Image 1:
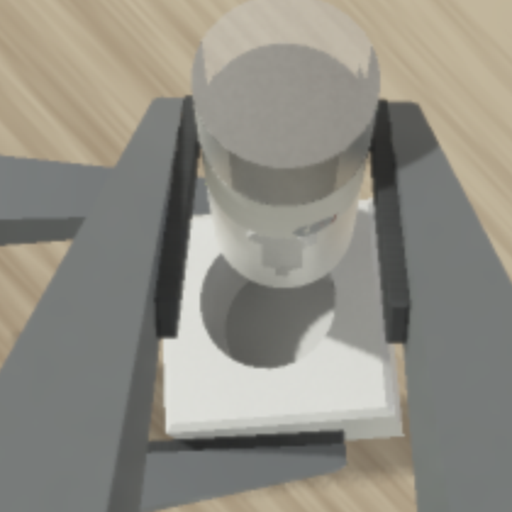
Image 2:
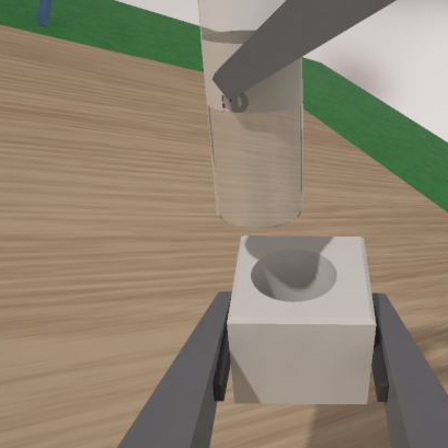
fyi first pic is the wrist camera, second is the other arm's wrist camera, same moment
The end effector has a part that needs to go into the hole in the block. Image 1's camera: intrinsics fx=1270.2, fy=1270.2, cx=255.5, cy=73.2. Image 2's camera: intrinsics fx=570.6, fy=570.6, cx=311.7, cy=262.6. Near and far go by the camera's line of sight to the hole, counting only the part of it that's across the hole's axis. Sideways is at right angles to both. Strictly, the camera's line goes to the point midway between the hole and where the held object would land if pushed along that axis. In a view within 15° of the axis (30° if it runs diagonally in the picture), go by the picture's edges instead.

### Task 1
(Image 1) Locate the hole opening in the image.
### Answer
(267, 299)
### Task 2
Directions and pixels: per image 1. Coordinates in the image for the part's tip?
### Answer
(283, 220)
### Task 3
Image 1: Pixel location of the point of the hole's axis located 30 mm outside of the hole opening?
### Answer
(238, 256)
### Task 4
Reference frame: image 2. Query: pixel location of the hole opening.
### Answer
(294, 273)
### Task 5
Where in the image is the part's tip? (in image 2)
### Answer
(260, 212)
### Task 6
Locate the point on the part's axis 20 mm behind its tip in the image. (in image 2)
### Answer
(256, 136)
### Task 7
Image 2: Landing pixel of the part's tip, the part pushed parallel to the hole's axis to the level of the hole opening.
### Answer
(262, 261)
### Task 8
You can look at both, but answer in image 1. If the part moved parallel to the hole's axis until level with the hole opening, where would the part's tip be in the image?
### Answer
(295, 245)
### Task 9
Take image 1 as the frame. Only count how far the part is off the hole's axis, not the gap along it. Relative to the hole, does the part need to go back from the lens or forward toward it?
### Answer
Forward toward the lens, 6 mm.
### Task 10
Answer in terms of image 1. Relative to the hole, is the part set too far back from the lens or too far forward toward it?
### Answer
Too far back from the lens, 6 mm.
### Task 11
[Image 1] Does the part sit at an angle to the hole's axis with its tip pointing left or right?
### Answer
Left
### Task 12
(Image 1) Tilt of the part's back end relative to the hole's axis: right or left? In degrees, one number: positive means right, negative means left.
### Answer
7.4
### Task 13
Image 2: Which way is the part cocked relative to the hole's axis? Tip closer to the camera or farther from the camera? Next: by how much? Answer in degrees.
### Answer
7.8° closer
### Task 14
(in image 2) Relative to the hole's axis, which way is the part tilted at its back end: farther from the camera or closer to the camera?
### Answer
Farther
